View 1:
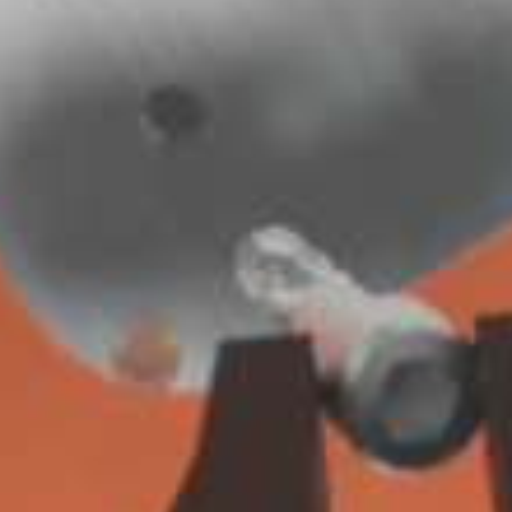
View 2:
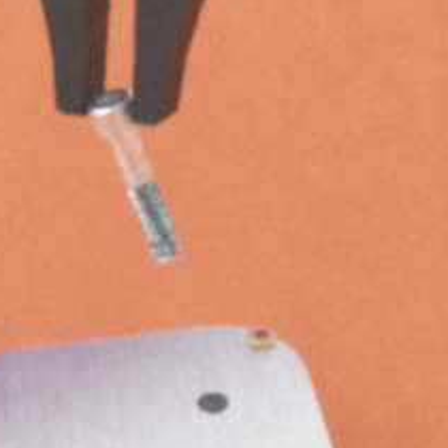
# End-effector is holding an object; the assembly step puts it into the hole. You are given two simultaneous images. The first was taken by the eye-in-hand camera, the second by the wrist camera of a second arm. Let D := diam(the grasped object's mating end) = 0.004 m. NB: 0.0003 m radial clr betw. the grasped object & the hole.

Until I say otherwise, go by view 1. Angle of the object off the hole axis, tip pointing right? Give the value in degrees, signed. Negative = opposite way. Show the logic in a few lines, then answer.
Tip at (271,265)
20 mm back along its center line: (385,370)
If it were straight, that would be at (252,395)
The difference has a component of 132.6 px right
At about 24.22 px/mm, that's 132.6 / 24.22 = 5.5 mm
Its tail end leans asin(5.5 / 20) = 16° that way, so its tip points left
Final answer: -16

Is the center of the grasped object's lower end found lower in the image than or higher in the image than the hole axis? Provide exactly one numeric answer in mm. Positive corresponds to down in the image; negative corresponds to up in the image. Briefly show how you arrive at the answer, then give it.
Tip at (271,265), hole at (170,120)
Gap along the axis ≈ 21.6 mm
Pushed straight in, it lands at (284,175)
Its miss has a component of 55.3 px down in the image
Scale that way ≈ 15.78 px/mm
Offset = 55.3 / 15.78 = 3.5 mm
Final answer: 3.5

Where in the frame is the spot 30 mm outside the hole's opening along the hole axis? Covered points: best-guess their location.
(110,237)

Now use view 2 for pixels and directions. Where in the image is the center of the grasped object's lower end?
(167,253)

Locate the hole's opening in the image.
(213,403)

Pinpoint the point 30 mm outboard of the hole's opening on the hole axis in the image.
(205,227)

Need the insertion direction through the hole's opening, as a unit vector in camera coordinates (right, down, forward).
[0.04, 0.81, 0.59]

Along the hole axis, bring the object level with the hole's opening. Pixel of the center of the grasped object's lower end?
(174,375)
